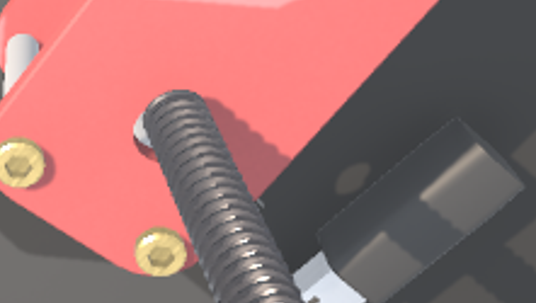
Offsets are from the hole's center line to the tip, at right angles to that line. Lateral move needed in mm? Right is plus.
-1.4 mm
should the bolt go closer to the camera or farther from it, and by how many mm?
farther from the camera, 4.0 mm
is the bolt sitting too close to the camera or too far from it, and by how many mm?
too close to the camera, 4.0 mm
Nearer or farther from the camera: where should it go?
farther
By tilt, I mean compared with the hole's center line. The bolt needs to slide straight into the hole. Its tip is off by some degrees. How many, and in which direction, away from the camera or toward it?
15 degrees, toward the camera.
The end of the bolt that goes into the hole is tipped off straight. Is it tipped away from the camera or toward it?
toward
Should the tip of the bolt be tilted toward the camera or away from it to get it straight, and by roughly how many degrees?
Away from the camera, 15°
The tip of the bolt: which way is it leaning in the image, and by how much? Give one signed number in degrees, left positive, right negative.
7°
